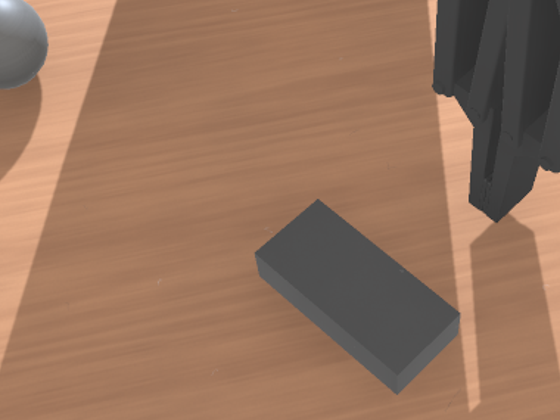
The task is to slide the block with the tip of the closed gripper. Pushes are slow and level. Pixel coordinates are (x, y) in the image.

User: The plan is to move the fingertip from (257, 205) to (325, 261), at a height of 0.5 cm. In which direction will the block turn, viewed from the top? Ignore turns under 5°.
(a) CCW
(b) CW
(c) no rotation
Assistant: c
